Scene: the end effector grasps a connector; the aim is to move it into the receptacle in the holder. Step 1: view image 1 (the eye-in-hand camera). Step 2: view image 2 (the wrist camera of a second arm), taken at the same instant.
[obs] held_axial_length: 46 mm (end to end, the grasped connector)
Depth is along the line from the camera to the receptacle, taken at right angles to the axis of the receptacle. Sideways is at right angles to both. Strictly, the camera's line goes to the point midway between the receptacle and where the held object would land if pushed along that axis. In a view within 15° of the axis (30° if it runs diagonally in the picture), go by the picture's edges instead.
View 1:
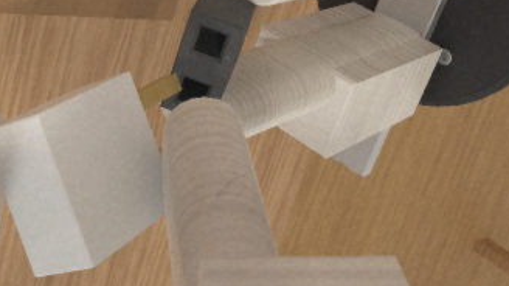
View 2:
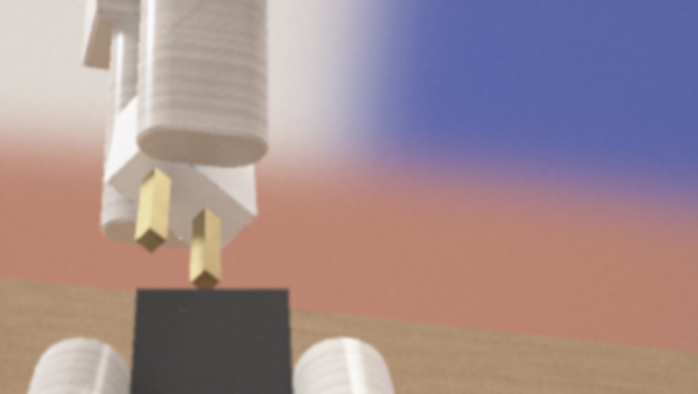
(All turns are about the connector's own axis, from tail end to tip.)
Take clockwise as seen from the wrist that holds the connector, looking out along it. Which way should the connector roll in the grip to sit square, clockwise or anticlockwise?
clockwise
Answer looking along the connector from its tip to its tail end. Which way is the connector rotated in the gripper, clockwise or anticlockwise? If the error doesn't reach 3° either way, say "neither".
clockwise
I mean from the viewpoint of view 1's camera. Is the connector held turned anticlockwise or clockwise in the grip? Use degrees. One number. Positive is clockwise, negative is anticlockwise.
-26
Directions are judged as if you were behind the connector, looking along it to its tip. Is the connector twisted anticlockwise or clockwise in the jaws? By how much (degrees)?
26° anticlockwise
